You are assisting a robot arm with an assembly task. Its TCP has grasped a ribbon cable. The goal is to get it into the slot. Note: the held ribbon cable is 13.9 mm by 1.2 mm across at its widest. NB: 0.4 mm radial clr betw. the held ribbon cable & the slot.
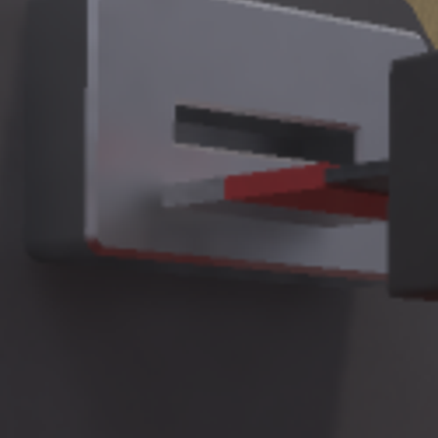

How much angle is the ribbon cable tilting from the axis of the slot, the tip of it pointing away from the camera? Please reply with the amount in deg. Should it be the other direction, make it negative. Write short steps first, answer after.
If it were straight, the ribbon cable would be seen about 49° from end-on
It's seen about 52° from end-on
Its rear end leans 52 - 49 = 3° farther from the camera, so its tip points closer to the camera
So: -3
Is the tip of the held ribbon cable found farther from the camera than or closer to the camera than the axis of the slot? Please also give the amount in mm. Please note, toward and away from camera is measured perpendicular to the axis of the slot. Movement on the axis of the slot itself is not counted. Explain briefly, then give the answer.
Tip at [249, 207], slot at [272, 136]
Gap along the axis ≈ 0.4 mm
Pushed straight in, it lands at [242, 207]
Its miss has a component of 37.3 px closer to the camera
Scale that way ≈ 12.38 px/mm
Offset = 37.3 / 12.38 = 3.0 mm
So: closer, 3.0 mm
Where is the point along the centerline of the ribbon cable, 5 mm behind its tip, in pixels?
[326, 197]
